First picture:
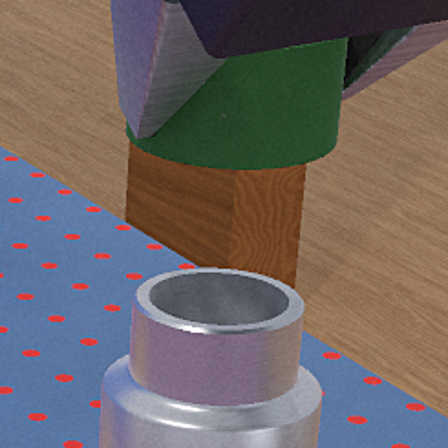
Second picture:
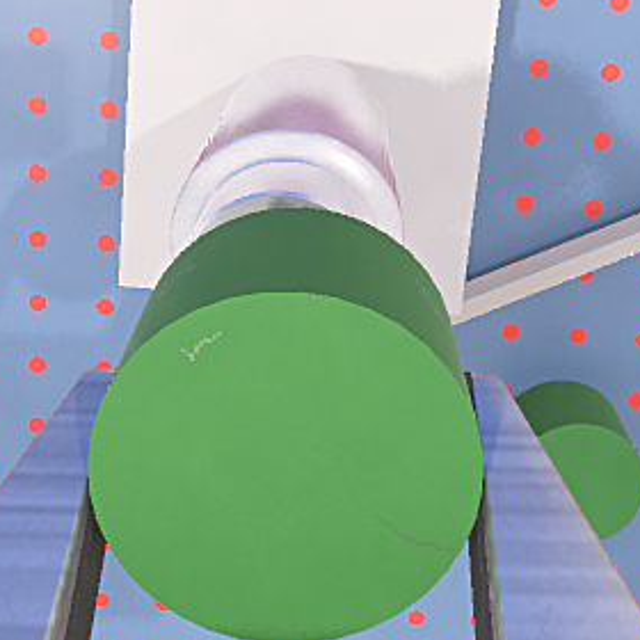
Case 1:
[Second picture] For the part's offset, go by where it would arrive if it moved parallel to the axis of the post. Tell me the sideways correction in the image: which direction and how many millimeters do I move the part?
Left, 3.3 mm

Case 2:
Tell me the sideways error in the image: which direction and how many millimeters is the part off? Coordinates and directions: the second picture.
Right, 3.3 mm

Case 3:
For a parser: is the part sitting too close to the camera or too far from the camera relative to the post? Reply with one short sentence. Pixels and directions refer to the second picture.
It is too close to the camera.
